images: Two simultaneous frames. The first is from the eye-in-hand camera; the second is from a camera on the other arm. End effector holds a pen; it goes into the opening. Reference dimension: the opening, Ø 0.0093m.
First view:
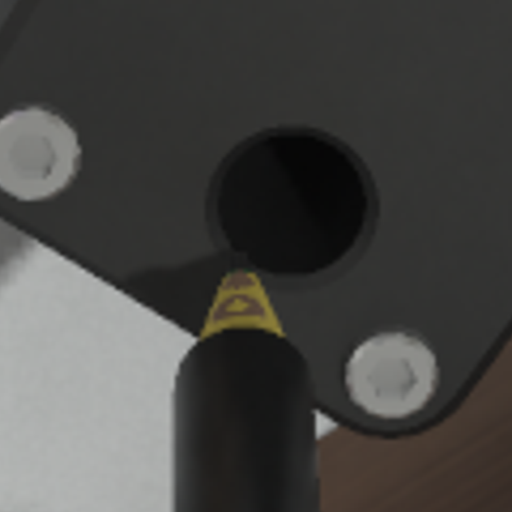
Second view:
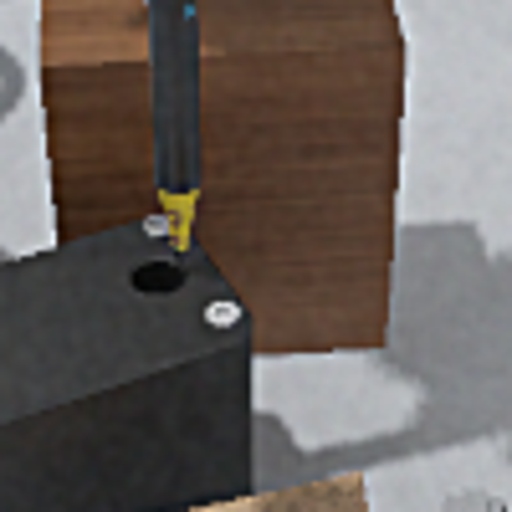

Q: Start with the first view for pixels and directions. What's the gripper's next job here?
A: Tilt the pen's rear end 2° left and 4° towards the camera, pivoting on its leading end. Shift the pen 3 mm right and 3 mm towards the camera. Then slide it straight in.
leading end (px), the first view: [240, 256]
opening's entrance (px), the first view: [291, 210]
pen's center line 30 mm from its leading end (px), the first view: [245, 487]
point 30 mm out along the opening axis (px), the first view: [286, 403]
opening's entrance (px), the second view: [158, 275]
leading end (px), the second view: [180, 267]
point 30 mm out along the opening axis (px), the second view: [150, 138]
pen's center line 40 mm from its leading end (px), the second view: [174, 70]
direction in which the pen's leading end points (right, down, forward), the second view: [0.03, 0.82, 0.57]
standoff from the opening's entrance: 1 mm
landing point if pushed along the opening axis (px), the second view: [181, 272]
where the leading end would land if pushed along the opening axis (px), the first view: [240, 249]
